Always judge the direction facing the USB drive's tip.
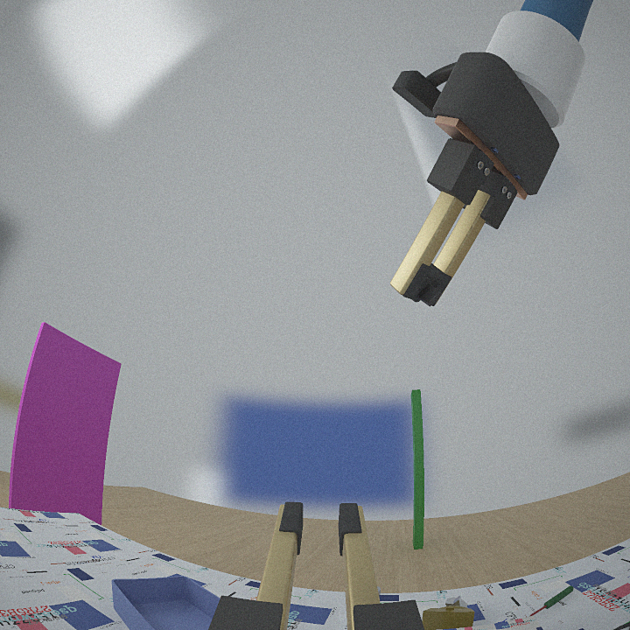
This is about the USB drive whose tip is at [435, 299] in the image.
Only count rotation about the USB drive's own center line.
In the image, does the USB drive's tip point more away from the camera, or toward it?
Toward

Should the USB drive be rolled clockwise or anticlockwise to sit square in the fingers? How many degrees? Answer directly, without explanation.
29.6° anticlockwise

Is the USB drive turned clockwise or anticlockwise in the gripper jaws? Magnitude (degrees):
29.6° clockwise
